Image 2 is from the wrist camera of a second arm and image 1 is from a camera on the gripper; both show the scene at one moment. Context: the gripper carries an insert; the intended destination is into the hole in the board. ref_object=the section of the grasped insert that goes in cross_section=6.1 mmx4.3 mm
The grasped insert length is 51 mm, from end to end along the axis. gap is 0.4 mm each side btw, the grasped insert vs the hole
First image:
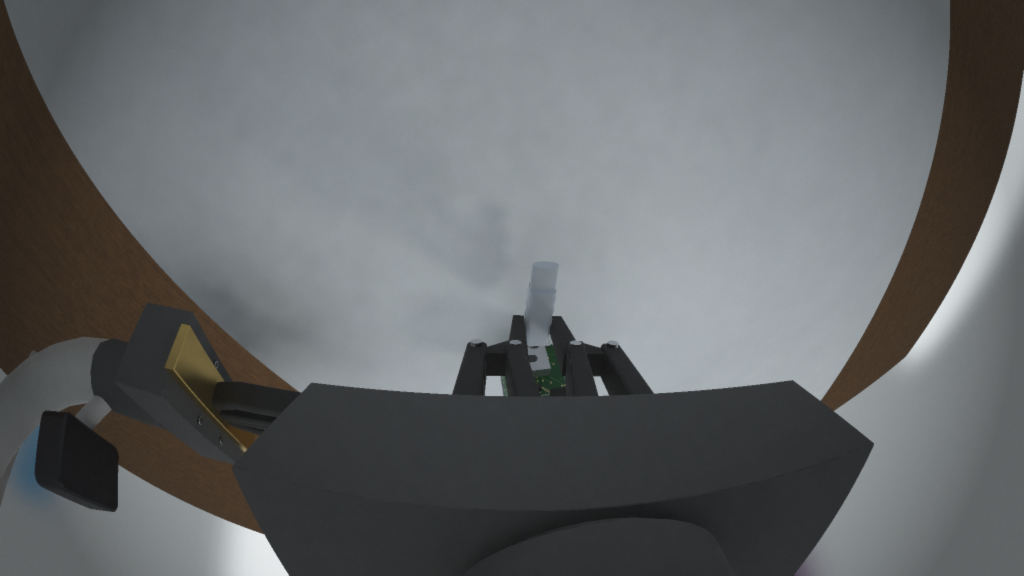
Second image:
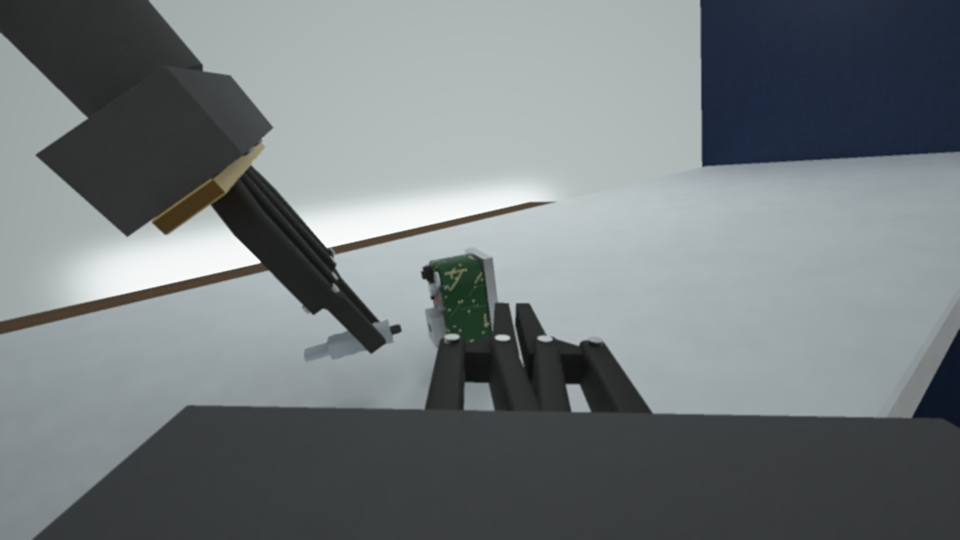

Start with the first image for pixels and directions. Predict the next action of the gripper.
Tilt the insert's back end 3 degrees left and 6 degrees closer to the camera, pivoting on its leading end. Twist it 2 degrees counterclockwise, as seen from its back end. Move the insert 0.6 mm left and 4.0 mm farther from the camera. Then push it straight in.
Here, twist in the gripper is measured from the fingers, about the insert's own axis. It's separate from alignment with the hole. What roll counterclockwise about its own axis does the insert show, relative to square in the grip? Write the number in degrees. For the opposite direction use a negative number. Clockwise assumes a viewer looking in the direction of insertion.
6
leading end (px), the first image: [533, 346]
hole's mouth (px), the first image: [531, 358]
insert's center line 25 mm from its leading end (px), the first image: [539, 309]
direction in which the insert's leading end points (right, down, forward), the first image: [-0.07, 0.81, 0.58]
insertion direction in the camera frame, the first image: [-0.01, 0.74, 0.67]
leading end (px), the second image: [401, 327]
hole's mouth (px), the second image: [430, 328]
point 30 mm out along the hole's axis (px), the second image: [375, 340]
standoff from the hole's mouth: 15.7 mm
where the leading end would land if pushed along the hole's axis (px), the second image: [429, 321]
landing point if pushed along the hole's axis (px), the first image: [532, 364]
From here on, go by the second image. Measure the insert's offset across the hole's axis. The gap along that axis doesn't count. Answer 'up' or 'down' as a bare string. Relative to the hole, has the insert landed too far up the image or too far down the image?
up
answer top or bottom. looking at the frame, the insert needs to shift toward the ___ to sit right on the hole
bottom
